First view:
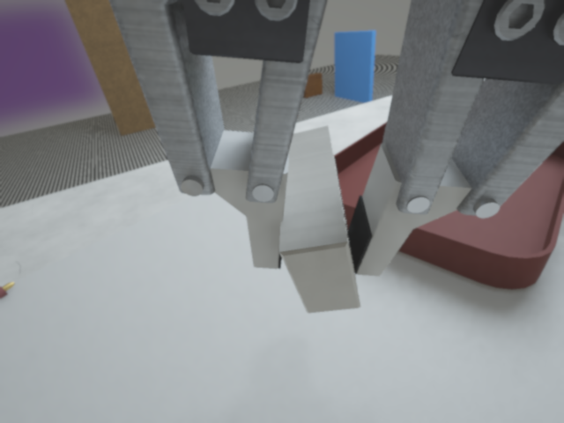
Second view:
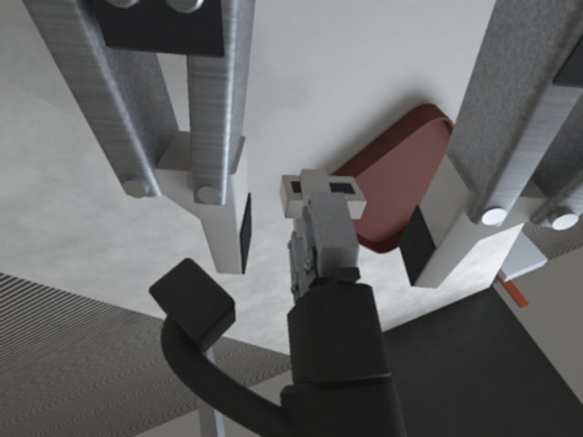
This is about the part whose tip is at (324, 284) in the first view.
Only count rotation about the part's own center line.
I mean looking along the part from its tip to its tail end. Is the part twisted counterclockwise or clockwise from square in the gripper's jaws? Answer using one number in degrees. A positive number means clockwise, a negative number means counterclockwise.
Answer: -20
